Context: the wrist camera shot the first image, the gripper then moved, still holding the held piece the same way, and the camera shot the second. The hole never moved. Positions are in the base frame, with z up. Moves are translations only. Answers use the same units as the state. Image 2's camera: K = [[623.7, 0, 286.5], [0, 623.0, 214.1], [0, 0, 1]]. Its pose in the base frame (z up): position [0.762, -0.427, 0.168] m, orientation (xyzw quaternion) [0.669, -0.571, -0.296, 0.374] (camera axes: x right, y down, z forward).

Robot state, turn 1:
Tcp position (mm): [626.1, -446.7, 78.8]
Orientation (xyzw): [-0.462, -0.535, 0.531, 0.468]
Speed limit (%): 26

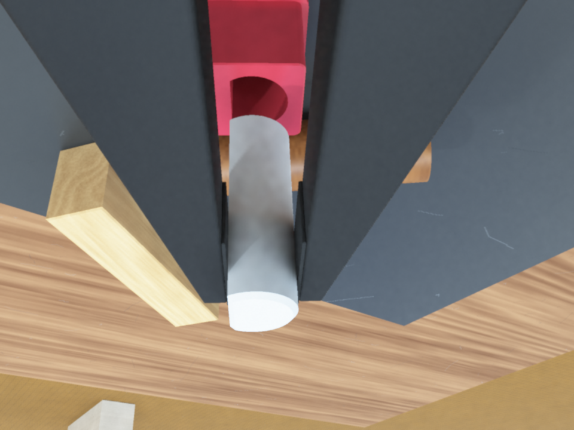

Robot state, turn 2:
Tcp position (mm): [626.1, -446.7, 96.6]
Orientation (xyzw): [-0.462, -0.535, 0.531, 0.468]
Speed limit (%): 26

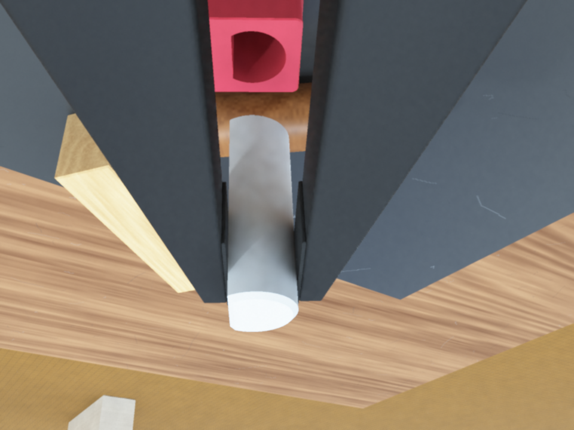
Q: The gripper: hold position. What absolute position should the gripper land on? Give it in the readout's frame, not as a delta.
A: [626.1, -446.7, 96.6]
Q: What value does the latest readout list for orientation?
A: [-0.462, -0.535, 0.531, 0.468]
